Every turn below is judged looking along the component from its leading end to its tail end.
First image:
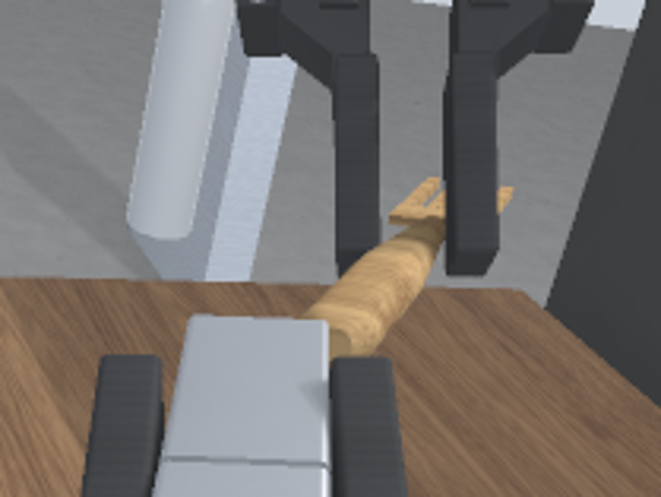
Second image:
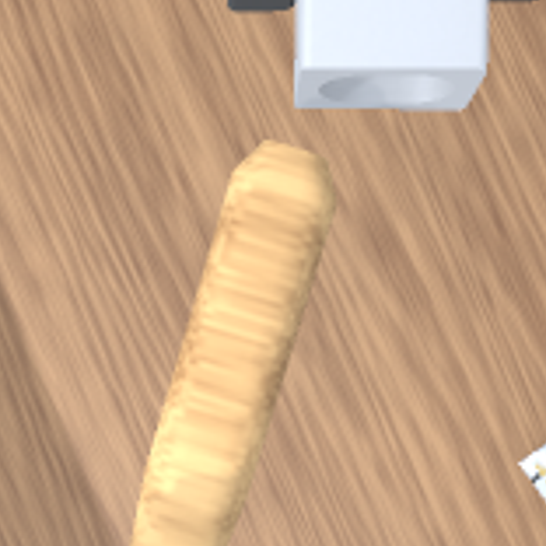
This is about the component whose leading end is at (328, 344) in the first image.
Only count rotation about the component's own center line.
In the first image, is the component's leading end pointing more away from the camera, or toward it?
toward
